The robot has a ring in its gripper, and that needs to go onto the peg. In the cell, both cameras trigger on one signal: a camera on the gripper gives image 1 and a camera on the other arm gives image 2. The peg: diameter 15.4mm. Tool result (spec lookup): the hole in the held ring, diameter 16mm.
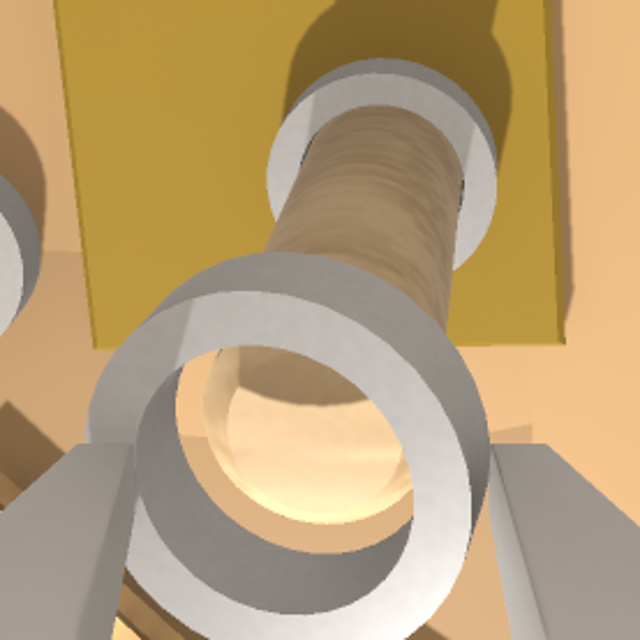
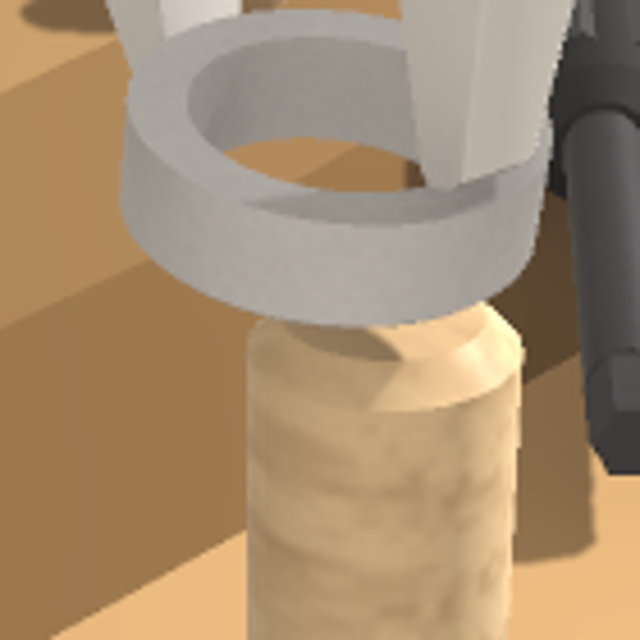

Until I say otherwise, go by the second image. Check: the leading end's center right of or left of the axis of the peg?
Left
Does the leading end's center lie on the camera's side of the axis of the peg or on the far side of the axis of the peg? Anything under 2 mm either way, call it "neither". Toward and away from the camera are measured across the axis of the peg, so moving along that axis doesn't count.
Camera's side
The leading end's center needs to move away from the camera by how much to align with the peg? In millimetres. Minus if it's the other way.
2
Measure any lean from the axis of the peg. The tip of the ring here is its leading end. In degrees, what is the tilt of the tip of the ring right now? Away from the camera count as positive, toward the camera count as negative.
+6.8°
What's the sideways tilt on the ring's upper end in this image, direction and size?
Right, 5.7°
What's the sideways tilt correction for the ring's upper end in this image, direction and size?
Left, 5.7°
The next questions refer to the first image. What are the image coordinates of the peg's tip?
(314, 432)
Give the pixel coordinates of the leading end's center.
(303, 429)
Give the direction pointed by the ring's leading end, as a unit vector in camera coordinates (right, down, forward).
[0.28, -0.21, 0.94]
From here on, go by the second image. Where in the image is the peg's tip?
(384, 314)
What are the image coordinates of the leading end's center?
(327, 214)
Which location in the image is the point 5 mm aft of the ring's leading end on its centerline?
(337, 130)
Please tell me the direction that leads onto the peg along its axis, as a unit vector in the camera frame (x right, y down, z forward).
[0.01, 0.81, 0.58]
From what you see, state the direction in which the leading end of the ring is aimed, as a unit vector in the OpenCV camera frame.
[-0.08, 0.73, 0.67]
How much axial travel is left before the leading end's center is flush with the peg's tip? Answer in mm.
7 mm
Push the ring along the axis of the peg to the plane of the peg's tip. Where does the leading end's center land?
(326, 333)
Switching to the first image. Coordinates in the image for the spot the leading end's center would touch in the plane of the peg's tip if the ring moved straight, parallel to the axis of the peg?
(318, 374)
